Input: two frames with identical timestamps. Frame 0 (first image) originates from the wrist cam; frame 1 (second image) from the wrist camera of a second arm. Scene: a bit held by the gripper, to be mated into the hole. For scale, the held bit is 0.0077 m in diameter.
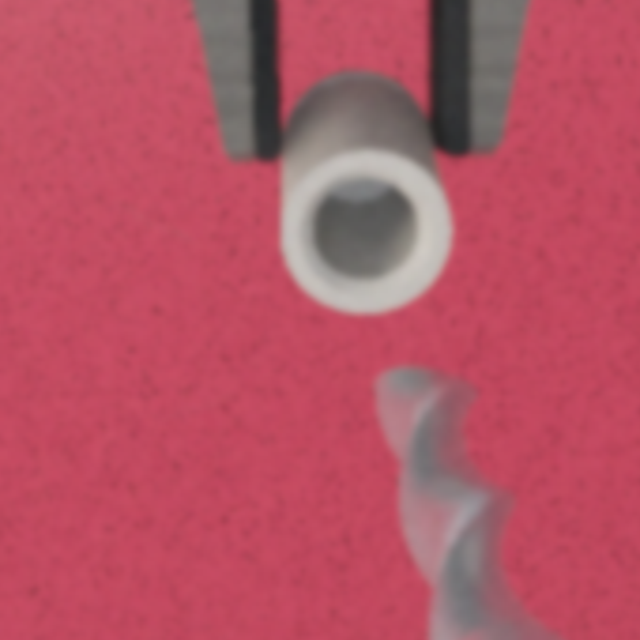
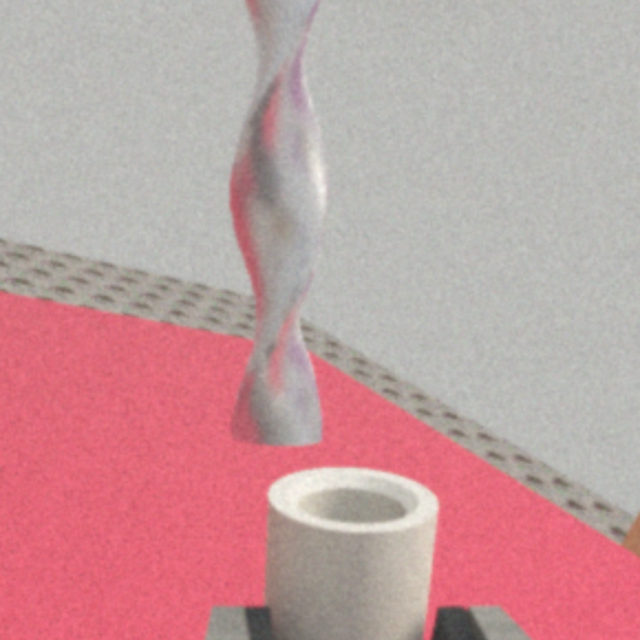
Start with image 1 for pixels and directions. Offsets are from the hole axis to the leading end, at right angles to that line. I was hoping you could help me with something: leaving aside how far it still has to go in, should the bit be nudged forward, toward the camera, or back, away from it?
forward

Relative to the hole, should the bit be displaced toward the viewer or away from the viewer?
Toward the viewer

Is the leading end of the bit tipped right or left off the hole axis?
Left

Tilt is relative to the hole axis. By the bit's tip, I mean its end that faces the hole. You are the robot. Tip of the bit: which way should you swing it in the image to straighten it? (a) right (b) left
a

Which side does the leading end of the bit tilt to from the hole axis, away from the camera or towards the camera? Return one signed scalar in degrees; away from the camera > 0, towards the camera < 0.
+2

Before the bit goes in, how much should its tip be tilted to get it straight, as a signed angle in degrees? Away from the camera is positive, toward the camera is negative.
-2°

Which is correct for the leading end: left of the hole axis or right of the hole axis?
Right
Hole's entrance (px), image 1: [366, 233]
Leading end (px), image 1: [424, 389]
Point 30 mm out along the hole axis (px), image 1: [385, 403]
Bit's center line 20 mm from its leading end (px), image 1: [455, 500]
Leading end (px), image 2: [276, 438]
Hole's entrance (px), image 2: [352, 497]
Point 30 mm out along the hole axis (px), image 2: [386, 62]
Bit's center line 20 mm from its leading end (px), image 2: [279, 196]
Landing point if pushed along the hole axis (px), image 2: [276, 441]
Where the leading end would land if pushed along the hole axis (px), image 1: [424, 387]
